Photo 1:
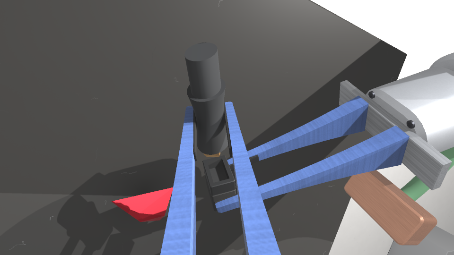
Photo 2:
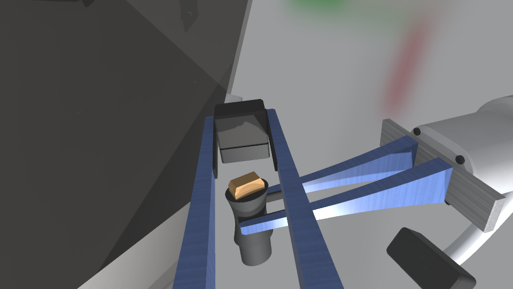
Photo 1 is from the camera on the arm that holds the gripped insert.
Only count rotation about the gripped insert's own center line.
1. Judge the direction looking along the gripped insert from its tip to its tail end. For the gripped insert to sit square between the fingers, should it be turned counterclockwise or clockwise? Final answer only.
clockwise
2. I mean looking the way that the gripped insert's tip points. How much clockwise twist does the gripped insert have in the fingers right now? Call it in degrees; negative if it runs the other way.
+13
